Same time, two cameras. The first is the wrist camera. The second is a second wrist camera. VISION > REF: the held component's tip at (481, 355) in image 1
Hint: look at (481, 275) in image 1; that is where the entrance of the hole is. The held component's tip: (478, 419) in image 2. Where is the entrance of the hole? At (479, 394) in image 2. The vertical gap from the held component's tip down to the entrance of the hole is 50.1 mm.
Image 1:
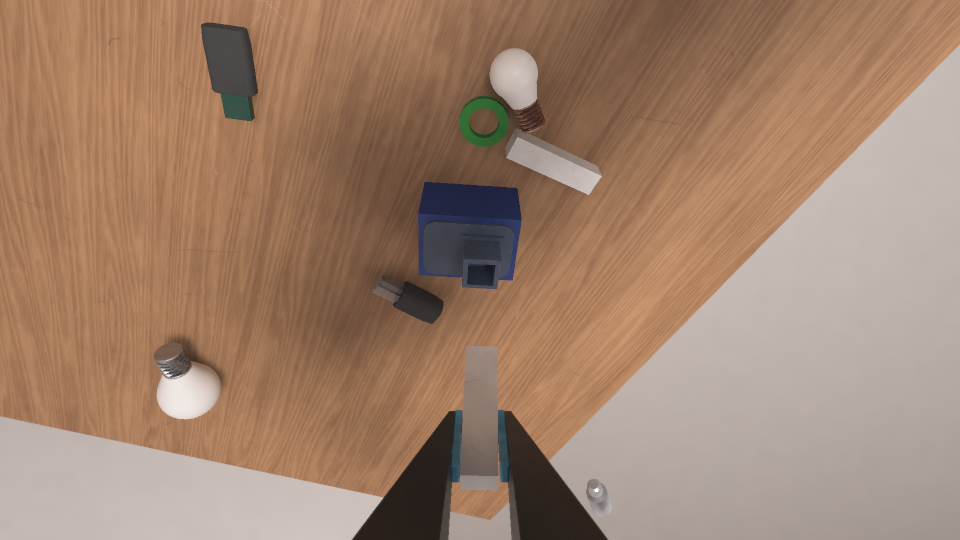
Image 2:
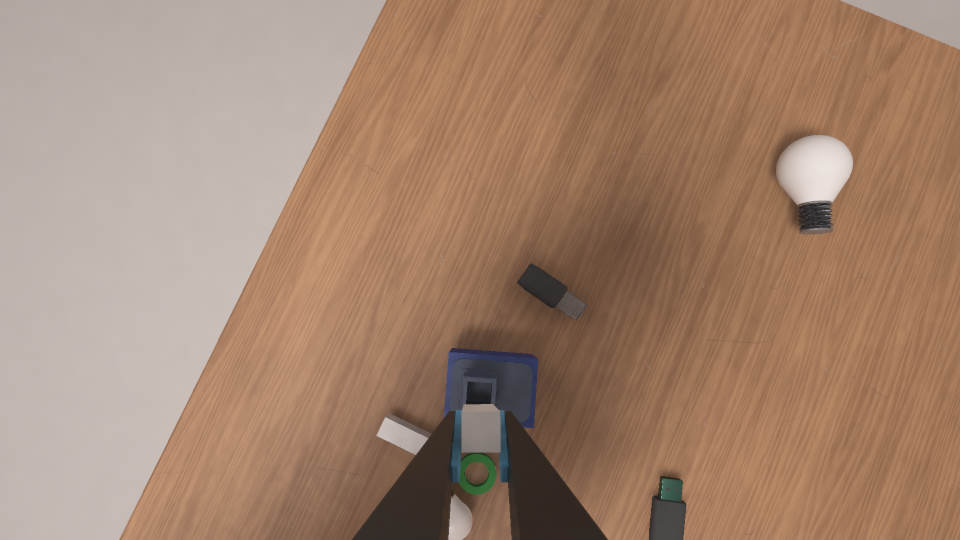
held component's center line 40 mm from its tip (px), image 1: (479, 461)
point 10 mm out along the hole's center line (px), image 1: (481, 288)
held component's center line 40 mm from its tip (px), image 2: (480, 429)
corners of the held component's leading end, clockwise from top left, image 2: (463, 404), (492, 404), (493, 434), (463, 434)
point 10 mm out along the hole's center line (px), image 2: (479, 398)
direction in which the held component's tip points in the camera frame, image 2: [-0.02, 0.23, 0.97]
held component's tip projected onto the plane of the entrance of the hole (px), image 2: (478, 397)
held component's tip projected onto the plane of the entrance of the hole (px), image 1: (481, 272)
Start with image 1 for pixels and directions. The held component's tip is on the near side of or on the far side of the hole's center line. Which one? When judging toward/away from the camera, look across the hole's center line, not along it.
near side
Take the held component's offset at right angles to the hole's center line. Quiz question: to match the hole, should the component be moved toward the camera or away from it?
Away from it
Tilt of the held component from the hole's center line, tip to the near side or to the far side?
near side
